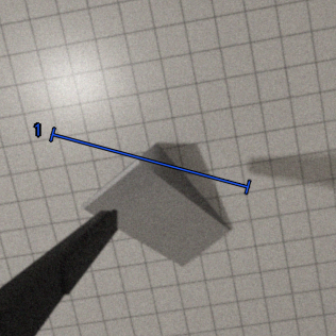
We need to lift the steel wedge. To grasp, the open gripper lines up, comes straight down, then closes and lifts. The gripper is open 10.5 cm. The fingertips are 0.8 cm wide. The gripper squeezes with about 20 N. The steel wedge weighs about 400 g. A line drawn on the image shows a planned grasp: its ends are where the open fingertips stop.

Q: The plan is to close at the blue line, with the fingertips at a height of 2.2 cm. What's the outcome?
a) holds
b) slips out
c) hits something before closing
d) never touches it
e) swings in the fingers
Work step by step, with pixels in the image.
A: Open fingertips: [52, 134] and [247, 187]
Way in: clear.
The fingers overlap it by 1.6 cm from their tips.
They meet a corner or a slope.
That's too steep for friction to hold.
Answer: b
